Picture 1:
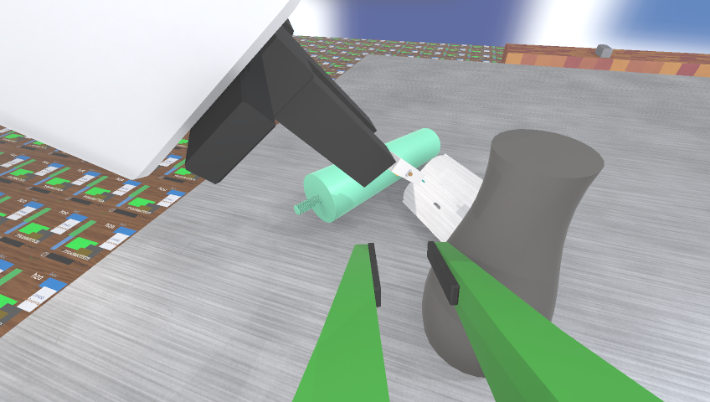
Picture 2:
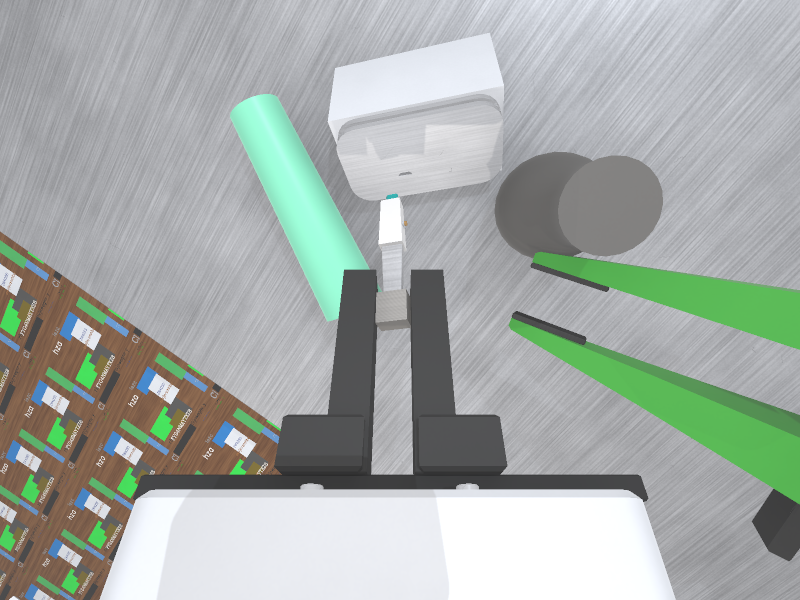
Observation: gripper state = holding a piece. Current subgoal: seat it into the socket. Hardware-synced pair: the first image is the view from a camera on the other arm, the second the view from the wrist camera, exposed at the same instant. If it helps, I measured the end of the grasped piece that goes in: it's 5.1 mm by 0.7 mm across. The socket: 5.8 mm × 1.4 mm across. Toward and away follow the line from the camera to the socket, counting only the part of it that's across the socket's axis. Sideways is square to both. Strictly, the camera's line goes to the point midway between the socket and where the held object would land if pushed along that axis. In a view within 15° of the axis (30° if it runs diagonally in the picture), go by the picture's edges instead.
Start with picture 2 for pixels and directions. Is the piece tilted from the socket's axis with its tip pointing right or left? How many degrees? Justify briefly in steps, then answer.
Tip at [391, 194]
50 mm back along its center line: [393, 303]
If it were straight, that would be at [391, 296]
The difference has a component of 1.8 px right
At about 2.87 px/mm, that's 1.8 / 2.87 = 0.6 mm
Its rear end leans asin(0.6 / 50) = 1° that way, so its tip points left
Final answer: Left, 1 degree

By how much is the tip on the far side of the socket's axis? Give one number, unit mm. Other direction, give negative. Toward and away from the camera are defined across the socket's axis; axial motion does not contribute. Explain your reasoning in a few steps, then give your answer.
Picture 2: tip at [391, 194], socket at [405, 174]
Picture 1: tip at [422, 180], socket at [437, 205]
Let g be the gap along the axis, d the offset away from picture 2's camera, and s the offset to the right in picture 2
s ≈ -5.8 mm
In picture 2 it looks 8.0 mm out along the axis: 0.63 g + 0.78 d + 0.02 s = 8.0
In picture 1 it looks -5.6 mm across the axis (down is positive): 0.97 d + 0.26 s = -5.6
Solving: g = 18.1 mm, d = -4.2 mm
Final answer: -4.2

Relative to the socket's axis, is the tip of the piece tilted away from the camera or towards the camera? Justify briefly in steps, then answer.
If it were straight, the piece would be seen about 42° from end-on
It's seen about 48° from end-on
Its rear end leans 48 - 42 = 6° away from the camera, so its tip points towards the camera
Final answer: Towards

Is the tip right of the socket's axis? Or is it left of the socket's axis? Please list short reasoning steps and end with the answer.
Tip at [391, 194], socket at [405, 174]
Gap along the axis ≈ 18.2 mm
Pushed straight in, it lands at [392, 166]
Its miss has a component of 13.0 px left
Scale that way ≈ 2.25 px/mm
Offset = 13.0 / 2.25 = 5.8 mm
Final answer: Left

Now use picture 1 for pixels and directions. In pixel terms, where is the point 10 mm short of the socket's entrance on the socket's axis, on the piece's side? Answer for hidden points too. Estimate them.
[428, 198]

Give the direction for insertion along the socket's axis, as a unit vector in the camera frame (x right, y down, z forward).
[0.64, 0.38, 0.67]

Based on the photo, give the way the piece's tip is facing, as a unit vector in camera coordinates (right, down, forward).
[0.71, 0.30, 0.64]

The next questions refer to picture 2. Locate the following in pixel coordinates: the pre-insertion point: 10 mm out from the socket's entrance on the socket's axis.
[405, 189]

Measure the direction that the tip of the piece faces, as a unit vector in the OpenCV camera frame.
[-0.02, -0.89, 0.45]

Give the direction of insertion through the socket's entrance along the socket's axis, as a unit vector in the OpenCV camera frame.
[-0.01, -0.84, 0.54]

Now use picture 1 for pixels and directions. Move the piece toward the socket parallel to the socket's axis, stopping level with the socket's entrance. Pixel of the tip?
[438, 193]

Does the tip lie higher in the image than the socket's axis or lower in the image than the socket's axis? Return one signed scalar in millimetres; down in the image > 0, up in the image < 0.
-5.5
